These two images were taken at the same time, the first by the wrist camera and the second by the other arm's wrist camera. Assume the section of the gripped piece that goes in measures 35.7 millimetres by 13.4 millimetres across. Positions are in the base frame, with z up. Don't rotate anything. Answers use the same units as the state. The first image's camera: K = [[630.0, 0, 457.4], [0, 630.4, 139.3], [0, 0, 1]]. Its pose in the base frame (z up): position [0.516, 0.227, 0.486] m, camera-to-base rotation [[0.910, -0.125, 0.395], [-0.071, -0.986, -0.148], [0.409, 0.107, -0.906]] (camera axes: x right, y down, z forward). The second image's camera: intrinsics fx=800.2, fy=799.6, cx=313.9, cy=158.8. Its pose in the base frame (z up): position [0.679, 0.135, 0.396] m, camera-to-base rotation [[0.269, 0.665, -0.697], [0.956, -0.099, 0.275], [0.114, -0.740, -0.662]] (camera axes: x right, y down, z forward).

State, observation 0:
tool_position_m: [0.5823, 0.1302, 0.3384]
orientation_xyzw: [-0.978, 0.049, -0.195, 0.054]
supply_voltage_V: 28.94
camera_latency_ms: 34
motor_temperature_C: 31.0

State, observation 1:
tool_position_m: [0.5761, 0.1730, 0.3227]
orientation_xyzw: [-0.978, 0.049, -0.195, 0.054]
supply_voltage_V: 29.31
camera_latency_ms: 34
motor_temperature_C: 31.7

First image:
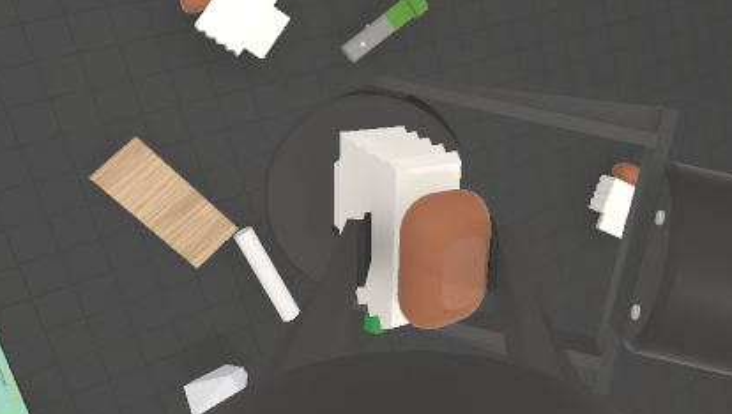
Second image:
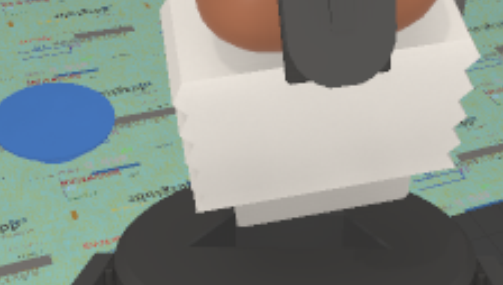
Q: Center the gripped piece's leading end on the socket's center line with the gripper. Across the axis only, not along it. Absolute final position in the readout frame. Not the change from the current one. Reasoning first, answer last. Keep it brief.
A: Now at [0.5761, 0.1730, 0.3227]
Move by [0.0012, -0.0063, 0.0005]
x: 0.5761 + 0.0012 = 0.5773
y: 0.1730 - 0.0063 = 0.1667
z: 0.3227 + 0.0005 = 0.3232
Answer: [0.5773, 0.1667, 0.3232]
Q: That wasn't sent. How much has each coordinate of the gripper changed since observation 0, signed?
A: [-0.0062, 0.0428, -0.0157]
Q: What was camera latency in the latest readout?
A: 34 ms
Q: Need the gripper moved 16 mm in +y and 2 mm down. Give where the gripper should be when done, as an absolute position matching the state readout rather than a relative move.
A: [0.5761, 0.1890, 0.3207]
